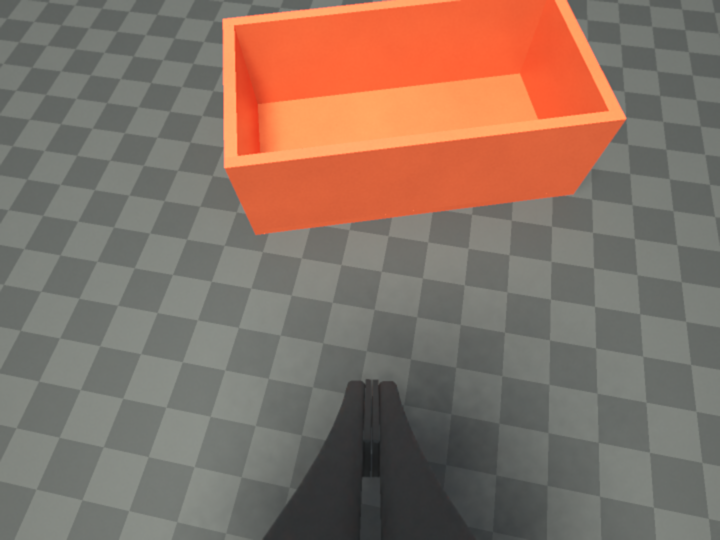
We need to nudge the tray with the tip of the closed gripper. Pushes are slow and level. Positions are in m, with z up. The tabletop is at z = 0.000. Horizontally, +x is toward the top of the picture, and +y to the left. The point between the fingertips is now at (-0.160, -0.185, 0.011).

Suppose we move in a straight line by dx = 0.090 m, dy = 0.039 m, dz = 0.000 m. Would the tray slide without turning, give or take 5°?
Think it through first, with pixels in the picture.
The push goes from (371, 393) to (270, 159).
In the picture, it goes mostly up.
The center of mass is at (403, 119). Projected to the push's height, it's at (403, 127).
The push's line passes left of the center of mass.
Pushing up, left of the center of mass, turns it clockwise.
Answer: No.

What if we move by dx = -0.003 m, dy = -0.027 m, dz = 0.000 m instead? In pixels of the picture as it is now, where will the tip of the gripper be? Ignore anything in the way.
(462, 402)
